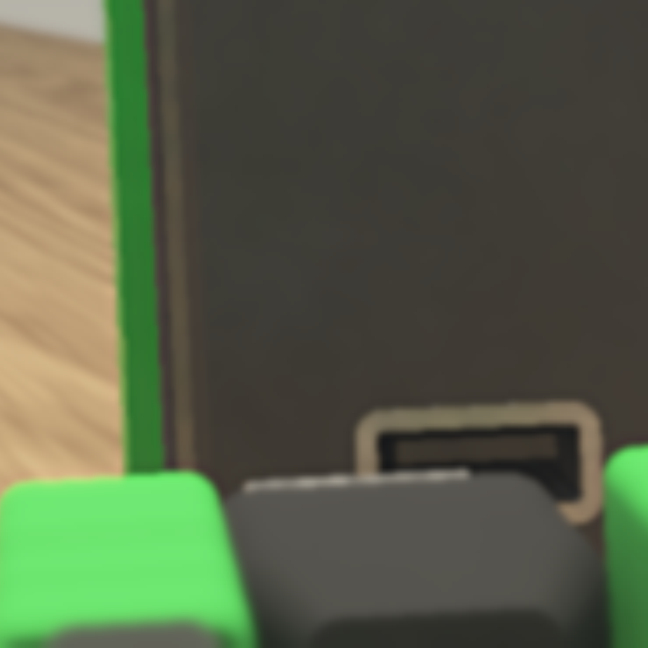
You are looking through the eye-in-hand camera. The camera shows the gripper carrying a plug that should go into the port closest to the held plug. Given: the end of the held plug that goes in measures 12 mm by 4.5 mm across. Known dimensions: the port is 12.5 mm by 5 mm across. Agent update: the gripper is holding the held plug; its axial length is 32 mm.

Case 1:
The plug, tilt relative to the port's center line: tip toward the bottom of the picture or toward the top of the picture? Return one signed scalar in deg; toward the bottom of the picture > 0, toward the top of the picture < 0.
0
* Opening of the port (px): (479, 466)
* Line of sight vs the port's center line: 14°
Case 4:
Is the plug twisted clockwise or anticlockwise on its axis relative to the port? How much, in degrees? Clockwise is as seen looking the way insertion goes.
0°
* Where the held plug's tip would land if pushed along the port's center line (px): (325, 448)
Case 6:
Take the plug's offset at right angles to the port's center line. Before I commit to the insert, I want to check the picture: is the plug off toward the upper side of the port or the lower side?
It's off toward the upper side in the picture.
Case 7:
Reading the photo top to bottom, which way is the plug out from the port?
Toward the top
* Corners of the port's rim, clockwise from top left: (374, 430), (580, 420), (584, 503), (378, 512)
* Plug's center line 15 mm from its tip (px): (391, 587)
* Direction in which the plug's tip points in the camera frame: [-0.01, 0.03, 1.00]
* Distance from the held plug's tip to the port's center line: 0.93 cm
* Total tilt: 0°
